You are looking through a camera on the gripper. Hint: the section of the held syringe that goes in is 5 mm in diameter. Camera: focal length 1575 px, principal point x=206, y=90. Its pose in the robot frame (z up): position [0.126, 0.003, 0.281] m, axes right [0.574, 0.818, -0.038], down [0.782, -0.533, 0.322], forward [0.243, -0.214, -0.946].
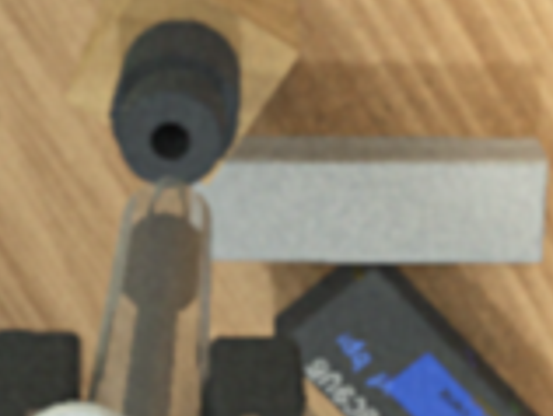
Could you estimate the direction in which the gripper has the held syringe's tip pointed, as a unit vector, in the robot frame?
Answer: [0.02, -0.04, -1.00]
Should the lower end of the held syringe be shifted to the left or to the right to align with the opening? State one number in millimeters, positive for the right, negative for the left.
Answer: -1.1
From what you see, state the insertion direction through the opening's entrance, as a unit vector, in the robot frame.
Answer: [0.00, 0.00, -1.00]
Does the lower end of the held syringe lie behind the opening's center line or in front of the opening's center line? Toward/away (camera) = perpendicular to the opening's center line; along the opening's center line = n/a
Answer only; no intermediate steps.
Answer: Behind
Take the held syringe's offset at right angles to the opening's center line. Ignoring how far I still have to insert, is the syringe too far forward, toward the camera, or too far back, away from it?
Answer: It's too far back.
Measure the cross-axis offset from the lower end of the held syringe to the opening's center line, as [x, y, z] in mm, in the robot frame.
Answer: [-2.5, 1.0, 0.0]
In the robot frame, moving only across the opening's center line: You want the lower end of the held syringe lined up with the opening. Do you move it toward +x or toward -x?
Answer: -x
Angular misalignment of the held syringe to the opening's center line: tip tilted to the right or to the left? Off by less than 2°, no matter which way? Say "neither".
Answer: neither
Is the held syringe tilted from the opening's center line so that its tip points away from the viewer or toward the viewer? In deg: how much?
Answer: Away, 2.7°
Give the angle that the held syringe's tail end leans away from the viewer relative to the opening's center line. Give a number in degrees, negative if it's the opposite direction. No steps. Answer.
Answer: -2.7
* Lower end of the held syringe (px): x=170, y=190
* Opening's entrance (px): x=170, y=141
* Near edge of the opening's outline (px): x=173, y=121
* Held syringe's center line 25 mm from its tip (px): x=162, y=267
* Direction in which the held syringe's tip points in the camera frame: [0.02, -0.28, 0.96]
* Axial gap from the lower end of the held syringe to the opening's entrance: 10.8 mm
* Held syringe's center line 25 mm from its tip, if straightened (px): x=157, y=276
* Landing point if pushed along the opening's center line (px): x=175, y=159
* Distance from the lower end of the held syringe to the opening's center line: 2.7 mm
